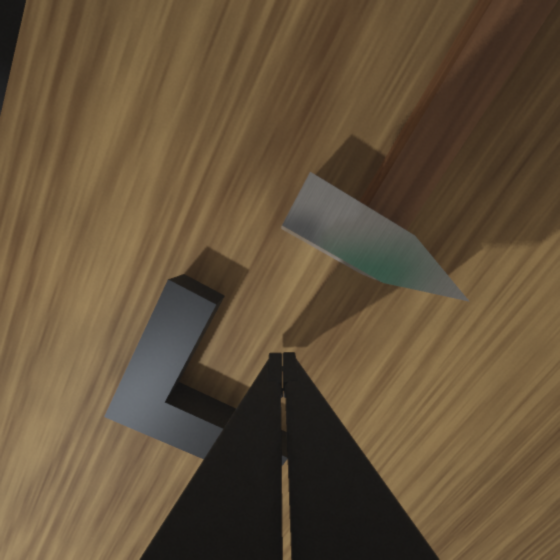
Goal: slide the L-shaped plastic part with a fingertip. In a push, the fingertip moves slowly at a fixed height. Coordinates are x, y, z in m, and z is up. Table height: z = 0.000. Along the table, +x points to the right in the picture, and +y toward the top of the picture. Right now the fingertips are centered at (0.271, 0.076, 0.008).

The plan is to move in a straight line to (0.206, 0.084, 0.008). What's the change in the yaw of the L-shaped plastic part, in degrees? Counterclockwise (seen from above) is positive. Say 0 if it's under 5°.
23

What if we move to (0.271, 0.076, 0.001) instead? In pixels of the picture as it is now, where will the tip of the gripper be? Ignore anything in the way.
(282, 351)

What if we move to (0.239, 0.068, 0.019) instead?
(218, 386)

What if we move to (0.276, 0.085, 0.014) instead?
(293, 351)

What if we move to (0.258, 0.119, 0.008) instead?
(257, 283)
